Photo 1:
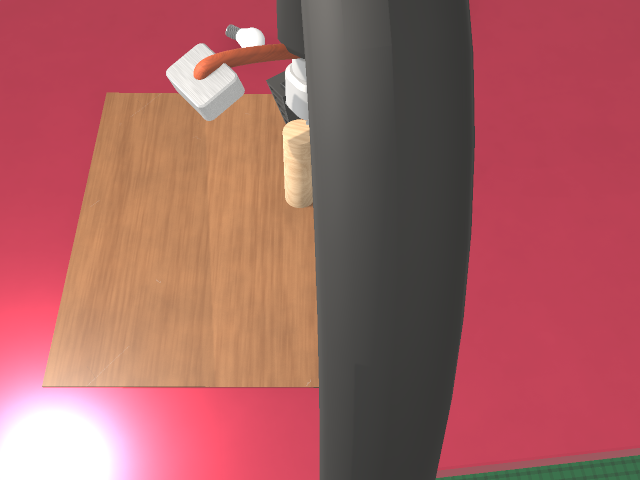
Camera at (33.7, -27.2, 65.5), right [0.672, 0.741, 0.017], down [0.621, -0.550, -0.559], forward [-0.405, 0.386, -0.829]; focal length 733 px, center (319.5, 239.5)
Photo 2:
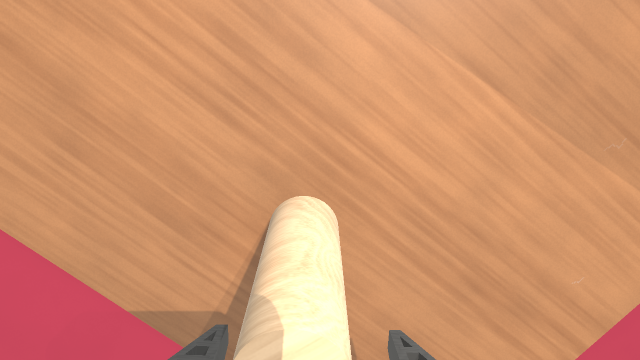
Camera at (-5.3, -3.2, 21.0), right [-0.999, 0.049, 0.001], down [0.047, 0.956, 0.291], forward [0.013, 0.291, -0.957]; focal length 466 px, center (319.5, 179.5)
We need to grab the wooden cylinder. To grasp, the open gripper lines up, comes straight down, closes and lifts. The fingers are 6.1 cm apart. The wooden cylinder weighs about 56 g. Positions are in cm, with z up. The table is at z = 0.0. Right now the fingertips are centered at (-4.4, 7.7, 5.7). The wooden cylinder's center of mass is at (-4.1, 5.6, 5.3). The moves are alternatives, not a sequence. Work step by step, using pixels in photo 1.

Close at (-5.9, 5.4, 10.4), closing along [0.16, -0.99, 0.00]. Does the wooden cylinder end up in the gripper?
Open fingertips: (266, 141) and (305, 107)
Their height above the table: 10.4 cm
Way in: clear.
The fingers overlap it by 0.2 cm from their tips.
They only catch its edge, so the first finger pushes it aside.
Answer: No

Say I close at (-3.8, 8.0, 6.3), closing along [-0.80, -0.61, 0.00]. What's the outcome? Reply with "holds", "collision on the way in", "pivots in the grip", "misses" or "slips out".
Open fingertips: (290, 145) and (347, 154)
Their height above the table: 6.3 cm
Way in: a finger hits the wooden cylinder at (288, 122).
Answer: collision on the way in
